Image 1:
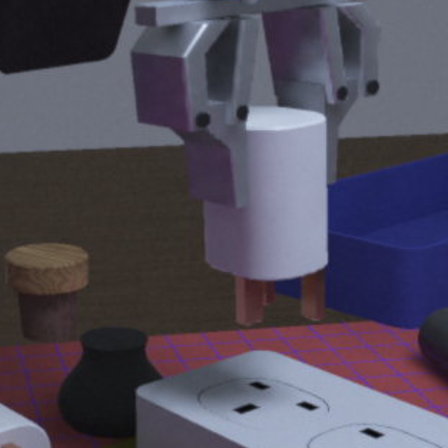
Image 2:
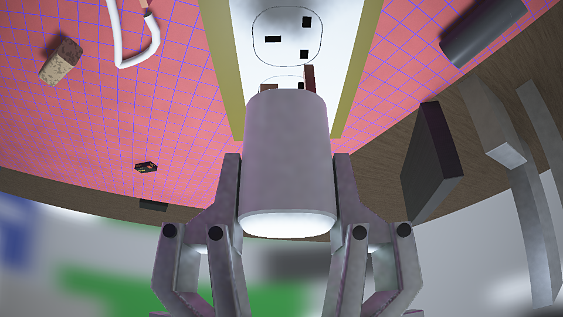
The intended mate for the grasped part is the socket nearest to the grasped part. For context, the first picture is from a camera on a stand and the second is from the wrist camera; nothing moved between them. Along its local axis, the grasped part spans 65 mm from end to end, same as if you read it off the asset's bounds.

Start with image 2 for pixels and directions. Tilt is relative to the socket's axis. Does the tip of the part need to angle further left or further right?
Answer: Further left

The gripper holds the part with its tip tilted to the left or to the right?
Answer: The tip is tilted to the right.

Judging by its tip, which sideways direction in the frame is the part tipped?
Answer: Right

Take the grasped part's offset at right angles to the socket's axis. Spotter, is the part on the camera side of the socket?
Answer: No

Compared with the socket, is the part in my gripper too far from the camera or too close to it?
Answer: It's too far from the camera.

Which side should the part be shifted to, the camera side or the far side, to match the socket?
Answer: The camera side, 3.3 mm.

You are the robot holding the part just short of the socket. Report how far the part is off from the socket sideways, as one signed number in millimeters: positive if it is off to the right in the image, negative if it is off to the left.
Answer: -2.3 mm
